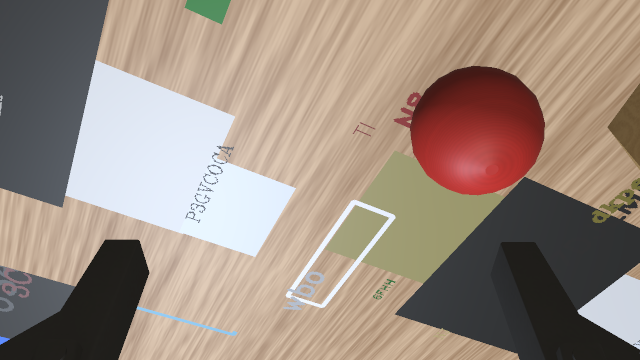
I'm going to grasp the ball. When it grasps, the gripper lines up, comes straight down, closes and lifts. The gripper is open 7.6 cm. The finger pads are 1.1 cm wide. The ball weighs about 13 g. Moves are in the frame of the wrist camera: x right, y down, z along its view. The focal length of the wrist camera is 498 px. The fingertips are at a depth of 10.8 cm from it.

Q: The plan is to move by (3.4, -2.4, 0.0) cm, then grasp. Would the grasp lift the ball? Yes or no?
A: No

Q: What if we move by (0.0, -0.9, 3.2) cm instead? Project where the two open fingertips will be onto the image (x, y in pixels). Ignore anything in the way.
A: (185, 207) and (454, 209)

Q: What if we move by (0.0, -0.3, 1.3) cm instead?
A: (163, 238) and (476, 240)
